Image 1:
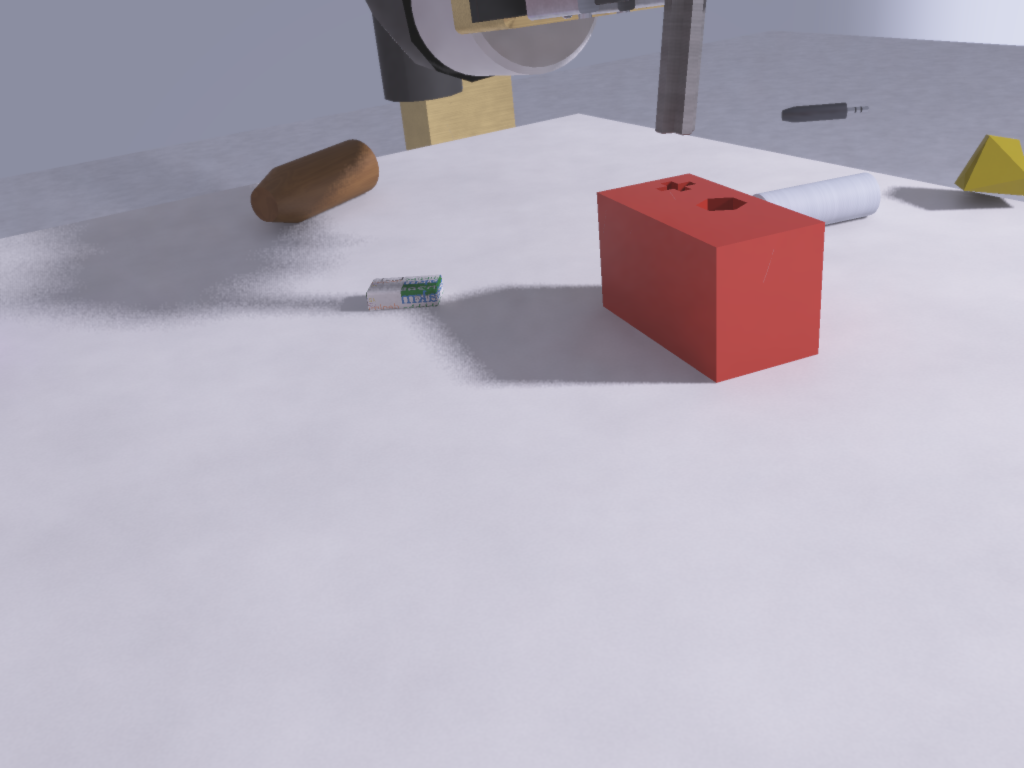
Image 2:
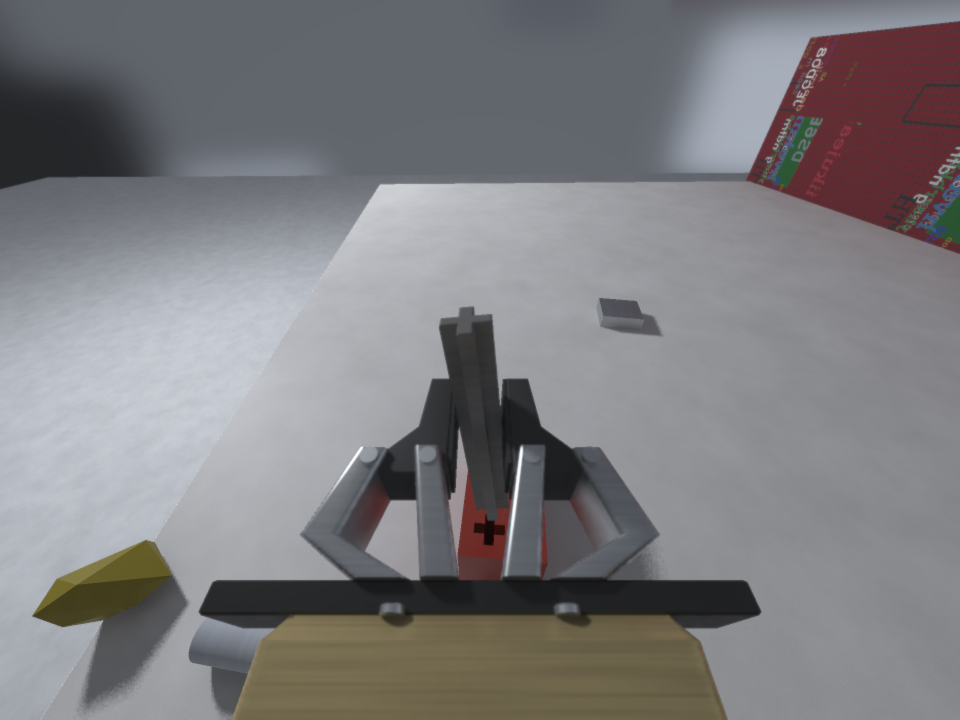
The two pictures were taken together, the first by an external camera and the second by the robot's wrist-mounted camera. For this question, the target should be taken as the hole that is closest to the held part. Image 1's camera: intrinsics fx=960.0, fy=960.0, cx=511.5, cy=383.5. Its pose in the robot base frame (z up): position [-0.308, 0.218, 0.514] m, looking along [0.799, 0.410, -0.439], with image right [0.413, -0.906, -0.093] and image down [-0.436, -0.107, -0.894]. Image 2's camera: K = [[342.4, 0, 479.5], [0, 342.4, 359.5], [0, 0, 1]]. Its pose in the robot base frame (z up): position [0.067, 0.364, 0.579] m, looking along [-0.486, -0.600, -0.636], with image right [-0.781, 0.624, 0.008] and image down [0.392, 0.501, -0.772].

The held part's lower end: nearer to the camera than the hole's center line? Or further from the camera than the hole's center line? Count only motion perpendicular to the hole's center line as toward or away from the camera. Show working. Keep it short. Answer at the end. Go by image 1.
Image 1: lower end at (674, 131), hole at (675, 186)
Image 2: lower end at (492, 504), hole at (489, 528)
Let g be the gap along the axis, d the offset away from image 1's camera, and s the offset to the right in image 1
s ≈ 0.0 mm
In image 1 it looks 18.3 mm out along the axis: 0.97 g + 0.26 d = 18.3
In image 2 it looks 9.1 mm out along the axis: 0.41 g - 0.78 d + 0.47 s = 9.1
Solving: g = 19.3 mm, d = -1.5 mm
=> Nearer
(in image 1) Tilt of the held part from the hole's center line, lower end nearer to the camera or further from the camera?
Nearer
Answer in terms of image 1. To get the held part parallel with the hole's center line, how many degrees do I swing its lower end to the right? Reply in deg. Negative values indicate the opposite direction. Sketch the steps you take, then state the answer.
Lower end at (674, 131)
30 mm back along its center line: (682, 39)
If it were straight, that would be at (673, 40)
The difference has a component of 9.2 px to the right
At about 3.08 px/mm, that's 9.2 / 3.08 = 3.0 mm
Its upper end leans asin(3.0 / 30) = 6° that way, so its lower end points to the left
=> 6
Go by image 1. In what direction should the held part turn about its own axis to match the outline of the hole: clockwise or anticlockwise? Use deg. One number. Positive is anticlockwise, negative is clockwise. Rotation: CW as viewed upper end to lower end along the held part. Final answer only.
-5
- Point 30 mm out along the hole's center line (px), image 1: (674, 99)
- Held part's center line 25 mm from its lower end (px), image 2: (487, 469)
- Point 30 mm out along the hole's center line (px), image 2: (491, 494)
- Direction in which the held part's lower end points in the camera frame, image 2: [0.10, 0.78, 0.62]
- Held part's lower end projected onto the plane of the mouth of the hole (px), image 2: (491, 526)
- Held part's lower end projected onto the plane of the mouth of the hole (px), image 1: (675, 187)
